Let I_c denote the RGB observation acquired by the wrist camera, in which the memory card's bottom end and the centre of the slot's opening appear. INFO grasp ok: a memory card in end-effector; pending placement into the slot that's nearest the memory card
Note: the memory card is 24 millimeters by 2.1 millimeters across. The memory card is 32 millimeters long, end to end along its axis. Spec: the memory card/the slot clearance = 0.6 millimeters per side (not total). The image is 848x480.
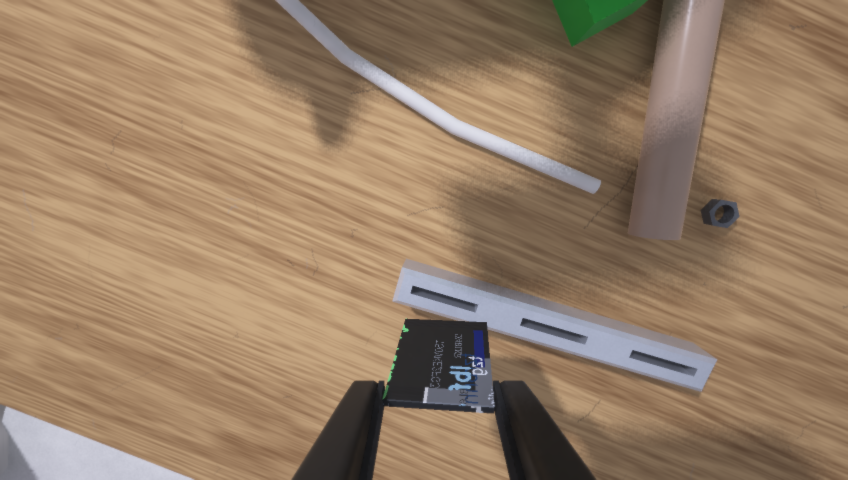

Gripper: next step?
Tilt the memory card's tail end 2° right and 10° closer to the camera, pivoting on its leading end. Roll it 16° clockwise, as seen from its tail end. Move the memory card 0.7 mm left and 1.9 mm farther from the camera. Then guide it straight in.
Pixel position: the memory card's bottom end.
[445, 323]
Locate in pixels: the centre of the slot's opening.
[444, 299]
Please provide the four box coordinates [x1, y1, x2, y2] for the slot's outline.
[410, 285, 478, 312]
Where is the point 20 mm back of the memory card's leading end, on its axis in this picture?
[441, 368]
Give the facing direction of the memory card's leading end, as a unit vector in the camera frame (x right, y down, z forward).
[0.09, -0.37, 0.93]
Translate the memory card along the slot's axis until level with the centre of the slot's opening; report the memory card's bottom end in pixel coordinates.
[446, 294]
